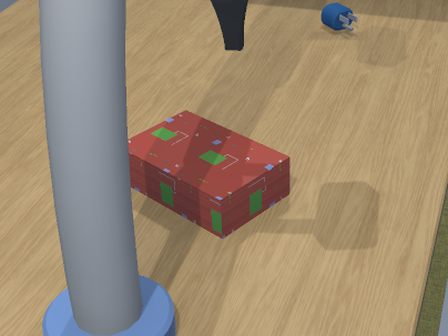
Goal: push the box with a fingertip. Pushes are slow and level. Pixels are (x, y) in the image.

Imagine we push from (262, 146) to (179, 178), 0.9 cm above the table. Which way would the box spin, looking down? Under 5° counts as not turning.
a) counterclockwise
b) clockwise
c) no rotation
a
